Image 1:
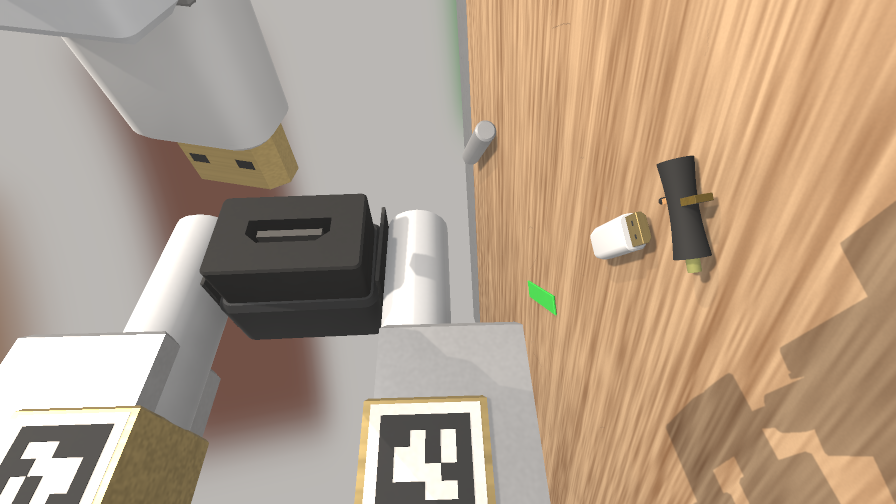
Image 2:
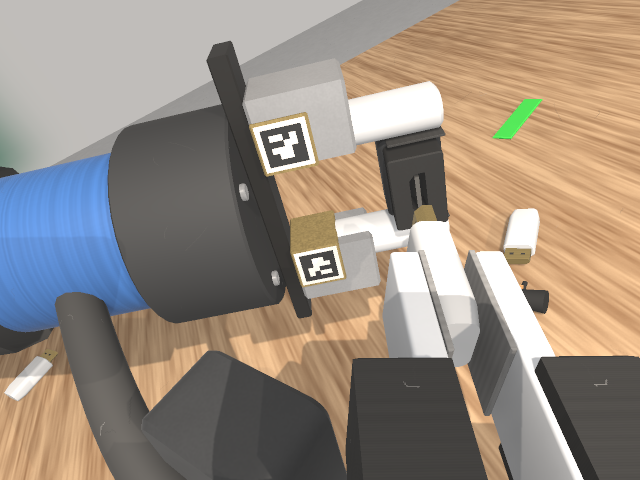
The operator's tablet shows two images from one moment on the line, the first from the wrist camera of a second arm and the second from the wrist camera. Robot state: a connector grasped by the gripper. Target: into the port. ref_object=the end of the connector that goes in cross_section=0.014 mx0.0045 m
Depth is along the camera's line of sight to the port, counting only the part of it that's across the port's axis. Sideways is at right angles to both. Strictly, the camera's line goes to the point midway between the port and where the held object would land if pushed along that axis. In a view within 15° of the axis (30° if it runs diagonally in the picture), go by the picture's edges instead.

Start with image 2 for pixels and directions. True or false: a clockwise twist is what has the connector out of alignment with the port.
True

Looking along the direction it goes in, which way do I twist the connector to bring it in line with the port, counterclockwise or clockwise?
Twist it 13.7° counterclockwise.

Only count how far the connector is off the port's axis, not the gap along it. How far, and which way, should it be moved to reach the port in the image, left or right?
2.6 mm right

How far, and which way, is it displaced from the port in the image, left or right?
2.6 mm left

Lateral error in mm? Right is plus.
-2.6 mm
